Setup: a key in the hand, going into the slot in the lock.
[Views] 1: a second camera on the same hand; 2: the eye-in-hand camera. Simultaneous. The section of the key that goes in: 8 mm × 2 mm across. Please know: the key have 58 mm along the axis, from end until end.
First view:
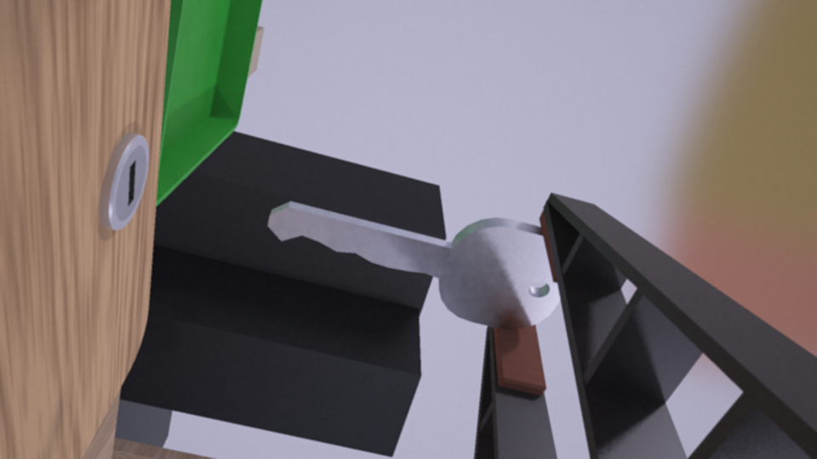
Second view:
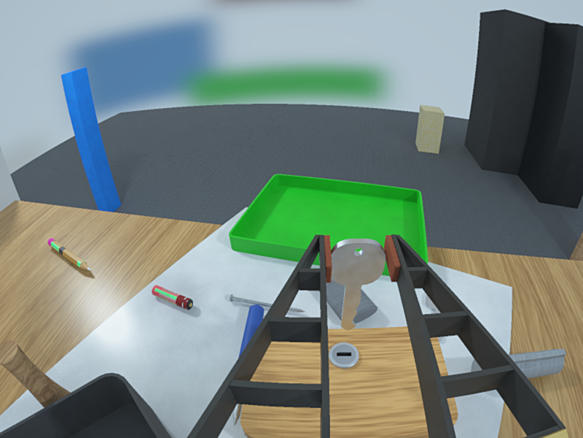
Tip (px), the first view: [269, 217]
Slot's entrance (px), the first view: [131, 183]
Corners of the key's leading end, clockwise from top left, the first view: [272, 209], [270, 219], [267, 225], [269, 215]
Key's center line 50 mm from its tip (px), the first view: [524, 281]
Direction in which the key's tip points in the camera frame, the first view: [-0.96, -0.24, -0.12]
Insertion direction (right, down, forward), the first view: [-0.96, -0.25, -0.12]
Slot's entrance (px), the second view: [344, 354]
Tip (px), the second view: [348, 328]
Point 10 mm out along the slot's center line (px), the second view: [345, 344]
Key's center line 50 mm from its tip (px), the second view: [357, 255]
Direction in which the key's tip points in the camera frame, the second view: [0.03, 0.83, 0.56]
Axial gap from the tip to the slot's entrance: 25 mm
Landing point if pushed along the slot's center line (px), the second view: [344, 354]
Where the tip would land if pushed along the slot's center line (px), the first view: [131, 183]

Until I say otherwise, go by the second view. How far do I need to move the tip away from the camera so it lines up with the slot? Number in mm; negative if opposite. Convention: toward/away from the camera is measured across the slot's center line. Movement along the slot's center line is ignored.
0

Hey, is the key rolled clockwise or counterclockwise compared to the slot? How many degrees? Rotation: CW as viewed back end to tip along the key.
0 degrees

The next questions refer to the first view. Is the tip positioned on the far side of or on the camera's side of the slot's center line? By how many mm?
0 mm

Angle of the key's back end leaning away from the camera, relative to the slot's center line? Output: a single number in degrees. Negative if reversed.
0
